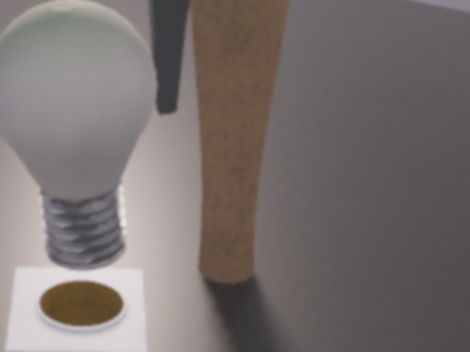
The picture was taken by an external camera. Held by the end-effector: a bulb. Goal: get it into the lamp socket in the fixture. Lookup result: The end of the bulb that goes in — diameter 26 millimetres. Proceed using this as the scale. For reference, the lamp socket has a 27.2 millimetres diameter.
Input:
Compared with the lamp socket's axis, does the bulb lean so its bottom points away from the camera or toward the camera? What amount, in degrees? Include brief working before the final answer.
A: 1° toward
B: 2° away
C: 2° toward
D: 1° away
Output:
Bottom at [86, 249]
50 mm back along its center line: [72, 105]
If it were straight, that would be at [87, 102]
The difference has a component of 2.5 px toward the camera
At about 1.38 px/mm, that's 2.5 / 1.38 = 1.8 mm
Its tail end leans asin(1.8 / 50) = 2° that way, so its bottom points away from the camera
Final answer: B
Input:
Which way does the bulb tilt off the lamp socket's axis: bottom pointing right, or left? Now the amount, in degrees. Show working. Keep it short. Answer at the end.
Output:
Bottom at [86, 249]
50 mm back along its center line: [72, 105]
If it were straight, that would be at [87, 102]
The difference has a component of 14.7 px left
At about 3.38 px/mm, that's 14.7 / 3.38 = 4.3 mm
Its tail end leans asin(4.3 / 50) = 5° that way, so its bottom points right
Final answer: Right, 5°
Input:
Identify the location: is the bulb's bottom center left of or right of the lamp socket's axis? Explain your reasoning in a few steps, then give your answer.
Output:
Bottom at [86, 249], lamp socket at [81, 302]
Gap along the axis ≈ 19.0 mm
Pushed straight in, it lands at [85, 302]
Its miss has a component of 4.5 px right
Scale that way ≈ 3.17 px/mm
Offset = 4.5 / 3.17 = 1.4 mm
Final answer: Right
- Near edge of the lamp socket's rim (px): [81, 327]
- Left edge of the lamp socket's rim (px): [38, 302]
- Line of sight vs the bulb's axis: 58°
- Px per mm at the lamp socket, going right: 3.2
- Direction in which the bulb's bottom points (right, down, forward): [0.09, 0.92, 0.38]
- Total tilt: 5°
